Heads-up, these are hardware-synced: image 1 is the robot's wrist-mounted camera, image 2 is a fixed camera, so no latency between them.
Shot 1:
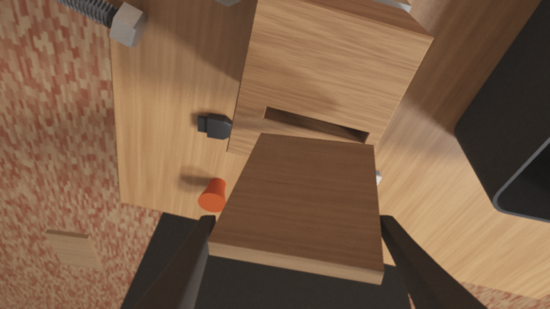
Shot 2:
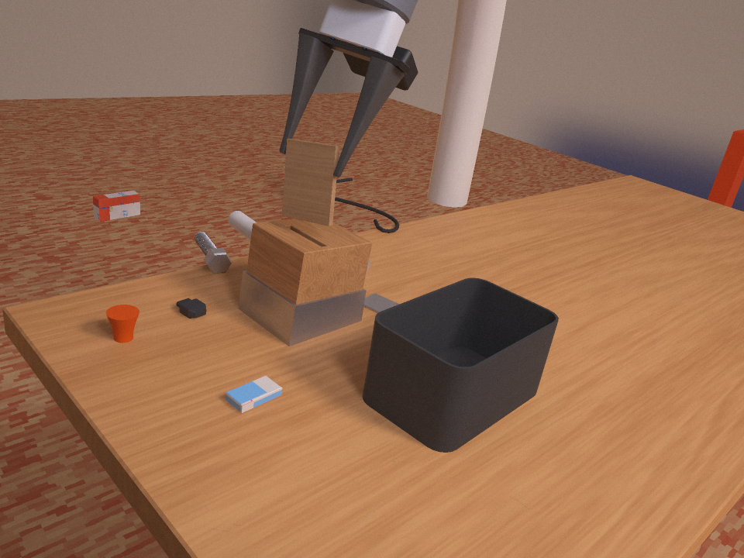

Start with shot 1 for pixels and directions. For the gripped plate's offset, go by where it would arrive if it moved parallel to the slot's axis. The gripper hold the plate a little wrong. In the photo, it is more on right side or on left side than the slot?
Left side
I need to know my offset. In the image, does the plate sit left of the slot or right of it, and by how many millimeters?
Left of it, 1.0 mm
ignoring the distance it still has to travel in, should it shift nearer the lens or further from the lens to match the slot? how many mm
nearer the lens, 1.0 mm
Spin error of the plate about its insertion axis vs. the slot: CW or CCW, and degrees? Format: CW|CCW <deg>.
CCW 14
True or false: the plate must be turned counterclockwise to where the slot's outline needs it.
False
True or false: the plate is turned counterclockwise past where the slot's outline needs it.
True
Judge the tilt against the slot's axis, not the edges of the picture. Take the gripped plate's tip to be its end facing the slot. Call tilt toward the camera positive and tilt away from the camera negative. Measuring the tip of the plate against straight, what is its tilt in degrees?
-4°
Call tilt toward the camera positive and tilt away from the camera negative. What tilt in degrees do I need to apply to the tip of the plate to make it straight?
+4°
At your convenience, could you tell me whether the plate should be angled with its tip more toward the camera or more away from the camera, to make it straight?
Toward
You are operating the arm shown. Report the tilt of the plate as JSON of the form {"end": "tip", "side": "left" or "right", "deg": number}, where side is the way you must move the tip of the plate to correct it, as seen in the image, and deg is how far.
{"end": "tip", "side": "left", "deg": 7}
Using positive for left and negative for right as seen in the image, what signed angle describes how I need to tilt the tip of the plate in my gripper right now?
7°
